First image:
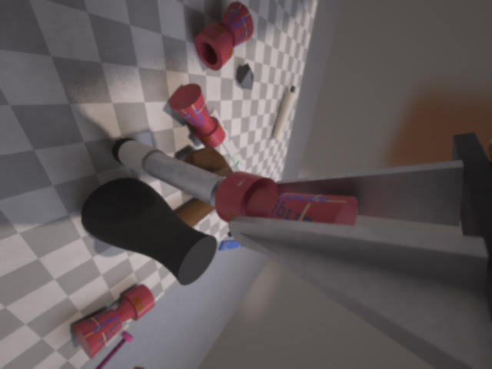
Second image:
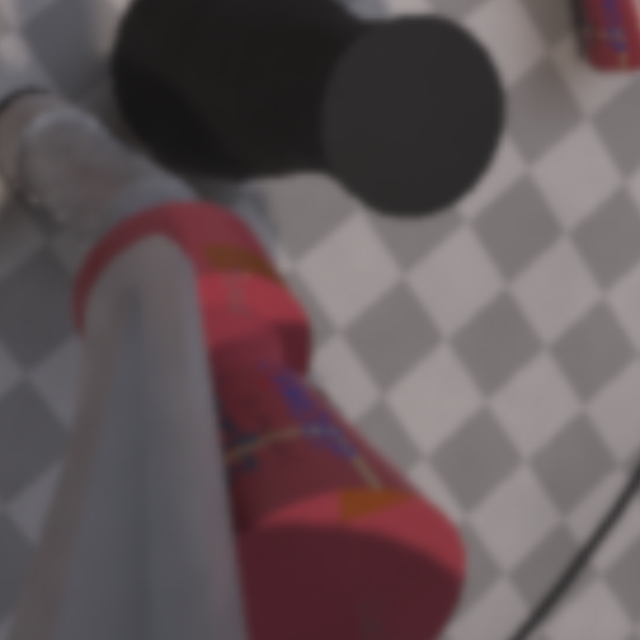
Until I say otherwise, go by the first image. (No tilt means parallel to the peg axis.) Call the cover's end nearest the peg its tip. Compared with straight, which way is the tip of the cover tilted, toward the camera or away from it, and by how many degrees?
Away from the camera, 18°
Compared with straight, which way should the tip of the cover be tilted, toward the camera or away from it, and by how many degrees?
Toward the camera, 18°
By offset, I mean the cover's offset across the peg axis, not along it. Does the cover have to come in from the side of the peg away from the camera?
No
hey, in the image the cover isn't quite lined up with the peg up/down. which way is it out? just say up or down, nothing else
up
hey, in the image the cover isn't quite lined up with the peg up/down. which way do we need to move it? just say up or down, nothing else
down
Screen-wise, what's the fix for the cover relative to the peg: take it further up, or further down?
Take it further down on the screen.
